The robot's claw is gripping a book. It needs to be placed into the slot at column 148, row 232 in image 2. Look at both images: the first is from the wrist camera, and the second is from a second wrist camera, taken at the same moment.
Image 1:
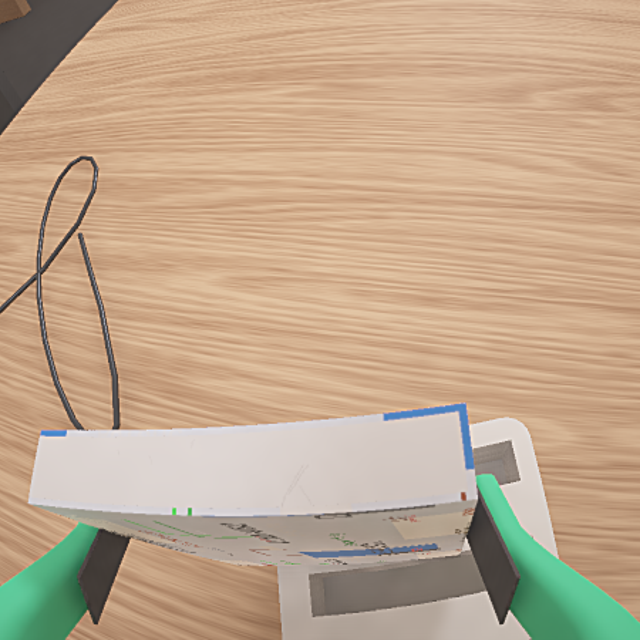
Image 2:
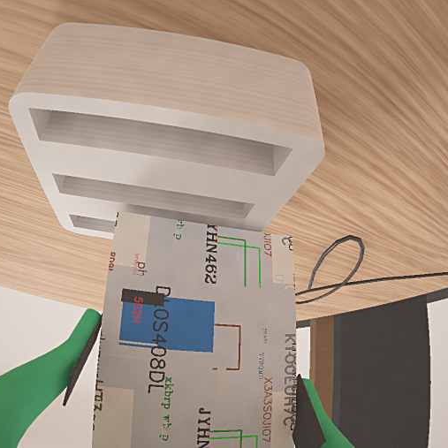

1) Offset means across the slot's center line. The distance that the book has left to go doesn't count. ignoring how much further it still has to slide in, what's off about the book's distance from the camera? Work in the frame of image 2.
it's too close
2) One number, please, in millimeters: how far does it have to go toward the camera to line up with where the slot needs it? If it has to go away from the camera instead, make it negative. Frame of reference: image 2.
-13.9 mm
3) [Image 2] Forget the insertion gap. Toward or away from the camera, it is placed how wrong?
Too much toward the camera
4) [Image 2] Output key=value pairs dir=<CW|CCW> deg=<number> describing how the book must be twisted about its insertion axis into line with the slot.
dir=CCW deg=5
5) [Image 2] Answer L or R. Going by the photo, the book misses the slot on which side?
R
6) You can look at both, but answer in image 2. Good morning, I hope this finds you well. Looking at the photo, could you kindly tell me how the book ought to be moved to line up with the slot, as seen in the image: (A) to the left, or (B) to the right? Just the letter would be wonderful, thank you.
A
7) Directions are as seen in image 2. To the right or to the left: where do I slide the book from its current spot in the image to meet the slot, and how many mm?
To the left, 20.5 mm
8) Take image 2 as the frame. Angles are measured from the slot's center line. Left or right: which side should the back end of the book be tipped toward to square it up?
Left
